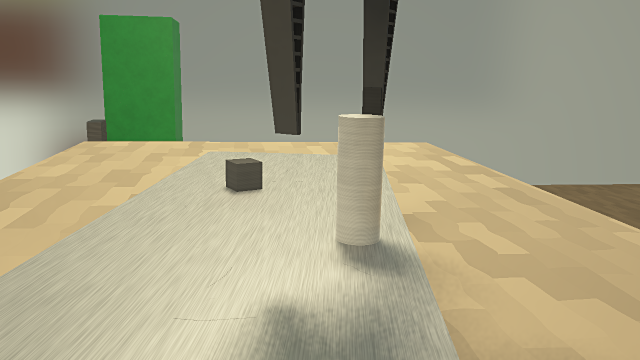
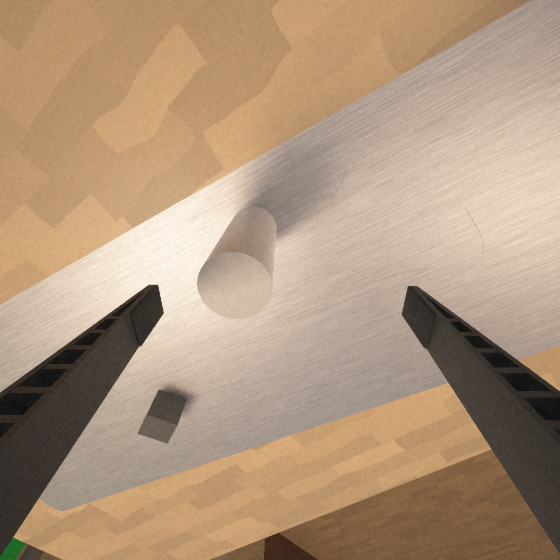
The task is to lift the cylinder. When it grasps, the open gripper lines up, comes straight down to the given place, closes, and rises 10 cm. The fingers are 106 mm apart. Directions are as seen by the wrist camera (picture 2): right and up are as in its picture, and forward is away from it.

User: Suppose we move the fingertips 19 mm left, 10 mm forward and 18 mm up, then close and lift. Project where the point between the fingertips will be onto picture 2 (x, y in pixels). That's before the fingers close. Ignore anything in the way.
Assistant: (241, 261)

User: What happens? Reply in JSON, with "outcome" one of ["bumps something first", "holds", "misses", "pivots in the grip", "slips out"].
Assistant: {"outcome": "holds"}

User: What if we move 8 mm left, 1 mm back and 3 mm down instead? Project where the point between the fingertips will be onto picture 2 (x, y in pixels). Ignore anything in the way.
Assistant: (264, 306)

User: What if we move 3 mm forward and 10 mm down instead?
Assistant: (282, 322)
